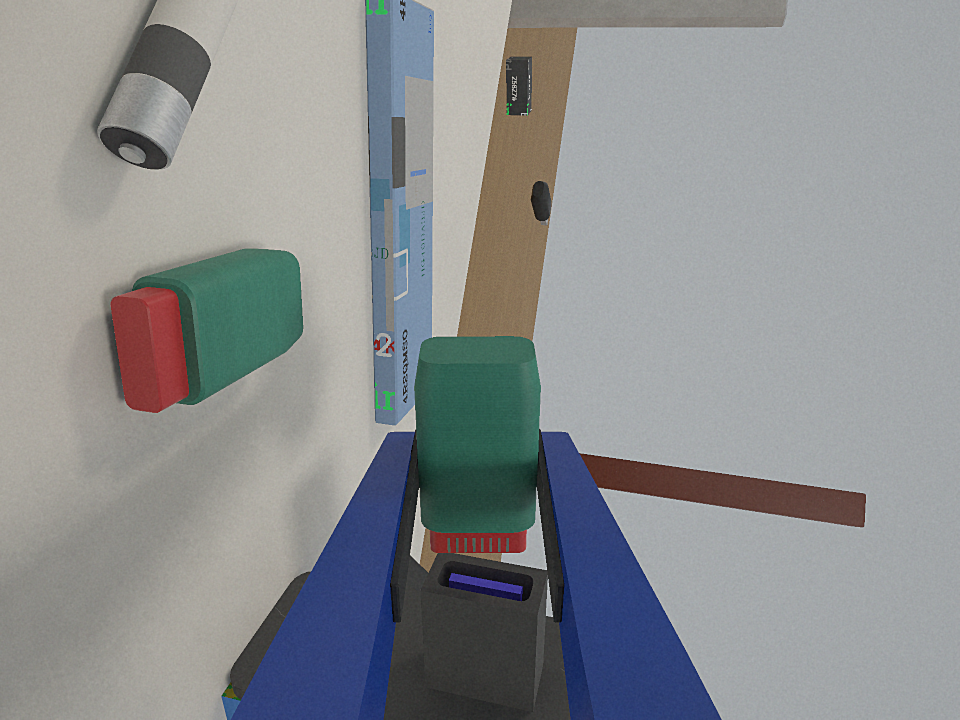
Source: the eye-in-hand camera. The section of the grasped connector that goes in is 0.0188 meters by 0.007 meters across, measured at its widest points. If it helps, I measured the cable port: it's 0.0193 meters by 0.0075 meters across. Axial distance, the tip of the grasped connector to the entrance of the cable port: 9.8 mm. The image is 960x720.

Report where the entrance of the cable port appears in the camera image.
(485, 580)
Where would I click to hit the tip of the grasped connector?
(478, 541)
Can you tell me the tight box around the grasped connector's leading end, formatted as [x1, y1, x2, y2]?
[430, 529, 526, 554]
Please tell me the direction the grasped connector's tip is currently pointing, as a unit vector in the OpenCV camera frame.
[0.00, 0.90, 0.44]
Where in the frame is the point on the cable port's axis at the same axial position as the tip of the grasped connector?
(485, 542)
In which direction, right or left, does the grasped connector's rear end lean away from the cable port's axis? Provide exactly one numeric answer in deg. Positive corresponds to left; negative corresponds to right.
0
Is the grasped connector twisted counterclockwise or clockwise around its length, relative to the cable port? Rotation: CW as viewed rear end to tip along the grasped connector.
counterclockwise
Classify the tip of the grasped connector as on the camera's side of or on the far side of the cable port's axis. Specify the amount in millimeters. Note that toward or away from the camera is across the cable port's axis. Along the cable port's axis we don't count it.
0 mm
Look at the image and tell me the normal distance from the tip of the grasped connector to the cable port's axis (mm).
1 mm
